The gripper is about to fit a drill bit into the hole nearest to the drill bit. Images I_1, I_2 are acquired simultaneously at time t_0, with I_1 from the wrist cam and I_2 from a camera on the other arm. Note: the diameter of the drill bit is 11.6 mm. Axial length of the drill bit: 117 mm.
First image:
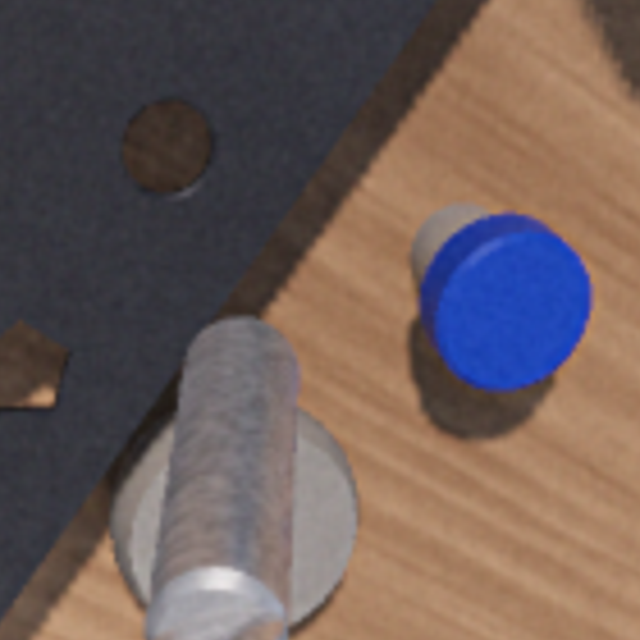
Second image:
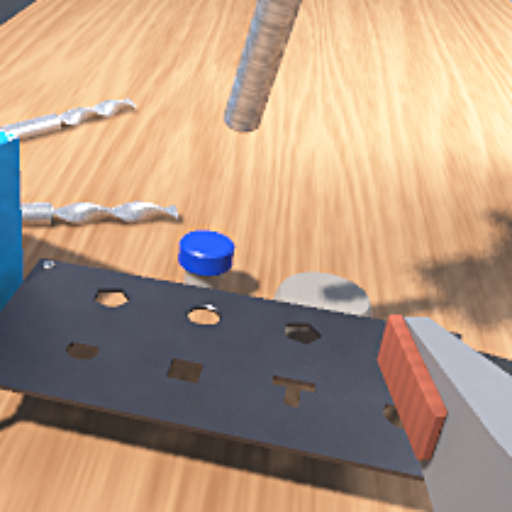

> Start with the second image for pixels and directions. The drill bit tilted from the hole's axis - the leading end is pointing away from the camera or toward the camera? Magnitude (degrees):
Away, 12°
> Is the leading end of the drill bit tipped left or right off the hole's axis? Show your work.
Leading end at [240, 123]
30 mm back along its center line: [269, 33]
If it were straight, that would be at [253, 22]
The difference has a component of 16.5 px right
At about 3.57 px/mm, that's 16.5 / 3.57 = 4.6 mm
Its rear end leans asin(4.6 / 30) = 9° that way, so its leading end points left
=> Left
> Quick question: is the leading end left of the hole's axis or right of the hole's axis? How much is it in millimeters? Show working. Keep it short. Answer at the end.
Leading end at [240, 123], hole at [204, 314]
Gap along the axis ≈ 75.3 mm
Pushed straight in, it lands at [213, 325]
Its miss has a component of 10.2 px right
Scale that way ≈ 2.75 px/mm
Offset = 10.2 / 2.75 = 3.7 mm
=> Right, 3.7 mm
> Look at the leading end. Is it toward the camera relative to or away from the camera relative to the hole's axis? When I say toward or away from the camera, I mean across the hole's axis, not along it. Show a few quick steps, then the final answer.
The second image: leading end at [240, 123], hole at [204, 314]
The first image: leading end at [241, 368], hole at [169, 150]
Let g be the gap along the axis, d the offset away from the second image's camera, and s the offset to the right in the second image
s ≈ 3.7 mm
In the second image it looks 59.5 mm out along the axis: 0.83 g + 0.55 d = 59.5
In the first image it looks 20.9 mm out along the axis: 0.33 g + 0.85 d + 0.41 s = 20.9
Solving: g = 76.2 mm, d = -6.8 mm
=> Toward
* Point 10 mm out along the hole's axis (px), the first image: [184, 172]
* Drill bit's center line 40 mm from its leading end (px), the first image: [223, 561]
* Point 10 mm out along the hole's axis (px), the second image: [207, 291]
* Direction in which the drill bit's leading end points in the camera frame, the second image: [-0.16, 0.66, 0.73]
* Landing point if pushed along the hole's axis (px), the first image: [115, 154]
